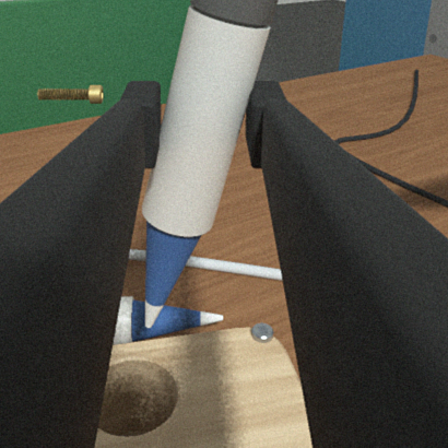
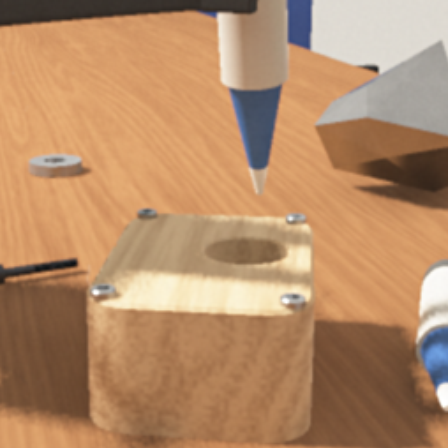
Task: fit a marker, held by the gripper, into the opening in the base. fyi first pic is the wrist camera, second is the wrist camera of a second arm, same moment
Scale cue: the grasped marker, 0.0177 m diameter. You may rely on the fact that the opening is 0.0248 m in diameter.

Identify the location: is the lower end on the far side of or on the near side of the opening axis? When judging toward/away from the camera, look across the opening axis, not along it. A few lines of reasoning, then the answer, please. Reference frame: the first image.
The first image: lower end at x=148, y=325, opening at x=131, y=393
The second image: lower end at x=259, y=193, opening at x=246, y=249
Let g be the gap along the axis, d the offset away from the first image's camera, and s the offset to the right in the first image
s ≈ 5.0 mm
In the first image it looks 15.6 mm out along the axis: 0.68 g + 0.74 d - 0.02 s = 15.6
In the second image it looks 16.0 mm out along the axis: 0.95 g - 0.04 d - 0.32 s = 16.0
Solving: g = 18.7 mm, d = 4.0 mm
Answer: far side
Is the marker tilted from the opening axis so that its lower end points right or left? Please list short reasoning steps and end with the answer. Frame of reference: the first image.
Lower end at x=148, y=325
50 mm back along its center line: x=192, y=159
If it were straight, that would be at x=143, y=153
The difference has a component of 48.1 px right
At about 4.3 px/mm, that's 48.1 / 4.3 = 11.2 mm
Its back end leans asin(11.2 / 50) = 13° that way, so its lower end points left
Answer: left
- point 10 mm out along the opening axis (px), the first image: x=130, y=364
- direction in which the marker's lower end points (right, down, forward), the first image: [-0.24, 0.91, 0.35]
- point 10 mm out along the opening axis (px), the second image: x=246, y=217
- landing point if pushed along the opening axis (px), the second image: x=258, y=256
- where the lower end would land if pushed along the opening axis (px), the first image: x=150, y=379
